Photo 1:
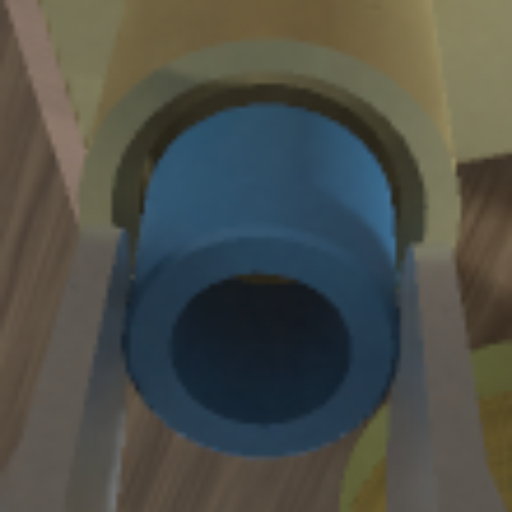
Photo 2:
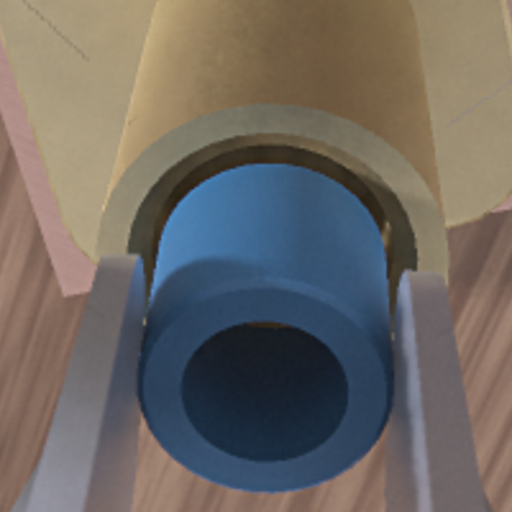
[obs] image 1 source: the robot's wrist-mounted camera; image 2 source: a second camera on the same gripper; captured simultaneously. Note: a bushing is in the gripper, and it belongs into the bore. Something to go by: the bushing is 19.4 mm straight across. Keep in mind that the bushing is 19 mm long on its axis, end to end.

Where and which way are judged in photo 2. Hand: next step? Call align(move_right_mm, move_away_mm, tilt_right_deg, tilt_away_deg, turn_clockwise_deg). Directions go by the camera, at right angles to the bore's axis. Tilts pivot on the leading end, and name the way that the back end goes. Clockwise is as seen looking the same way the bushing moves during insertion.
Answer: align(0.0, 0.0, 0, 0, 0)
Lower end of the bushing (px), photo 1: (268, 216)
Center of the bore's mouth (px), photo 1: (268, 215)
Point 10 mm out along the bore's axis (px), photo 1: (264, 281)
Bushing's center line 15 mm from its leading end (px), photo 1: (262, 318)
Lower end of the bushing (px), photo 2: (271, 265)
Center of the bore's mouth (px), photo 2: (271, 264)
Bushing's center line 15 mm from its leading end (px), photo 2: (266, 362)
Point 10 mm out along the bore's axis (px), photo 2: (268, 326)
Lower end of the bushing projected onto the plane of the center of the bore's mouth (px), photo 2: (271, 264)
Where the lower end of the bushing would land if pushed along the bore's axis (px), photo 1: (268, 215)
